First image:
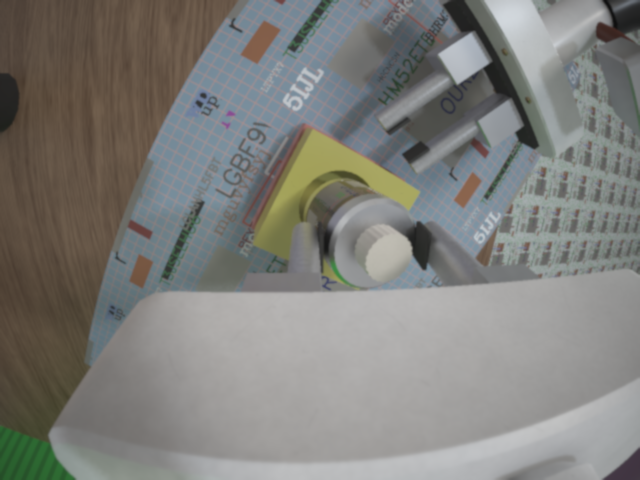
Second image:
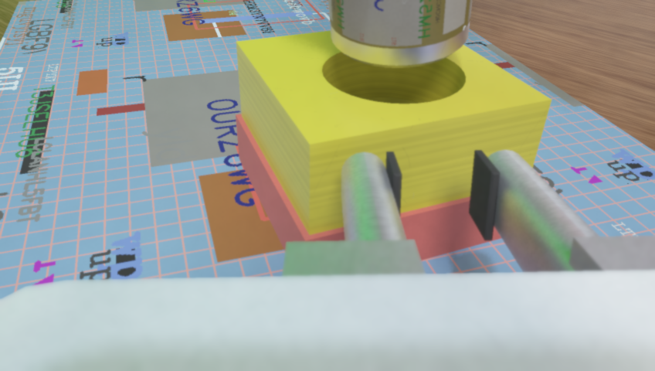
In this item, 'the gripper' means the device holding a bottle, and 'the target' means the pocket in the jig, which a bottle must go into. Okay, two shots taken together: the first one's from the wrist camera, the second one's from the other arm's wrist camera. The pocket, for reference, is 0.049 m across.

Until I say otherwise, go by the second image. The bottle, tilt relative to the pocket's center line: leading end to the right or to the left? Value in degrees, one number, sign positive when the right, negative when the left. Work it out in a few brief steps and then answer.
Leading end at [398, 36]
10 mm back along its center line: [399, 7]
If it were straight, that would be at [401, 6]
The difference has a component of 2.2 px to the left
At about 3.13 px/mm, that's 2.2 / 3.13 = 0.7 mm
Its rear end leans asin(0.7 / 10) = 4° that way, so its leading end points to the right
Final answer: 4

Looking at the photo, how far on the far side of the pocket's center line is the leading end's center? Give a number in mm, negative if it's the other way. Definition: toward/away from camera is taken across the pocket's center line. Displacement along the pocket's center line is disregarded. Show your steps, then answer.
The second image: leading end at [398, 36], pocket at [393, 71]
The first image: leading end at [339, 215], pocket at [338, 209]
Let g be the gap along the axis, d the offset away from the second image's camera, and s the offset to the right in the second image
s ≈ 0.7 mm
In the second image it looks 11.3 mm out along the axis: 0.92 g + 0.39 d = 11.3
In the first image it looks -1.3 mm across the axis (right is positive): -1.0 d + 0.05 s = -1.3
Solving: g = 11.7 mm, d = 1.3 mm
Final answer: 1.3

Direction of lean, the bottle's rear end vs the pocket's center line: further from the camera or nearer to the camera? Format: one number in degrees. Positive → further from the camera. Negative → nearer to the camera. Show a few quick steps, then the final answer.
If it were straight, the bottle would be seen about 70° from end-on
It's seen about 63° from end-on
Its rear end leans 70 - 63 = 7° nearer to the camera, so its leading end points further from the camera
Final answer: -7

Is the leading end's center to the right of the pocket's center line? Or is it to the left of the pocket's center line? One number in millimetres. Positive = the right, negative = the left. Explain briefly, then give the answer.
Leading end at [398, 36], pocket at [393, 71]
Gap along the axis ≈ 11.8 mm
Pushed straight in, it lands at [395, 70]
Its miss has a component of 1.9 px to the right
Scale that way ≈ 2.93 px/mm
Offset = 1.9 / 2.93 = 0.6 mm
Final answer: 0.6
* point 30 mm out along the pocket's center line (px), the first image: [349, 225]
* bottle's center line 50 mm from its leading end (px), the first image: [377, 247]
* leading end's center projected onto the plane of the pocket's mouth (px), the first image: [335, 209]
